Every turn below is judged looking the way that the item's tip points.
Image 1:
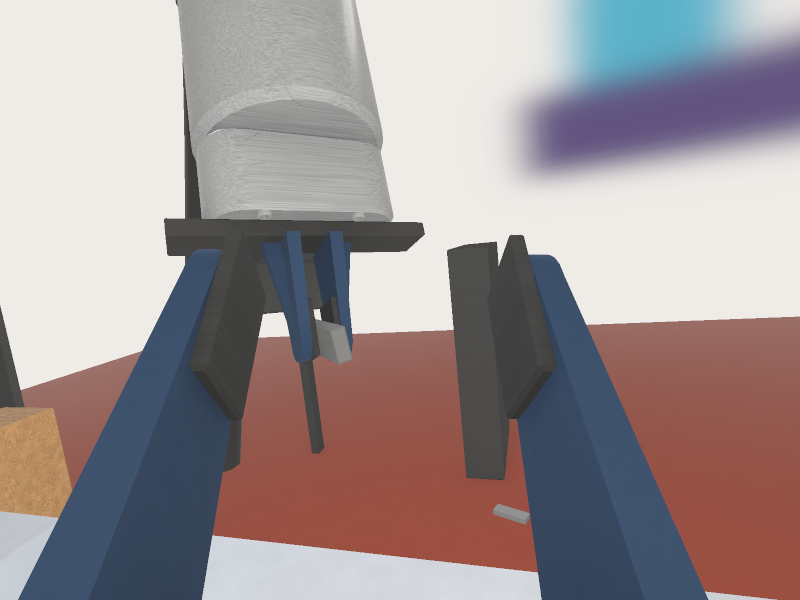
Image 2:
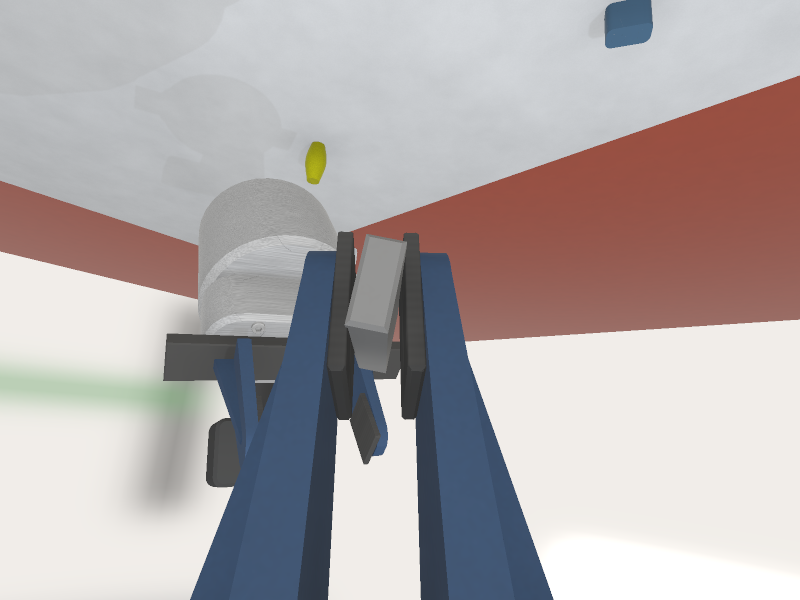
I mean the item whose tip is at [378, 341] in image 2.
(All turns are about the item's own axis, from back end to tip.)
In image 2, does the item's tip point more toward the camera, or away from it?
away

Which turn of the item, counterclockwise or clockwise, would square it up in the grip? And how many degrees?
counterclockwise, 11.3°
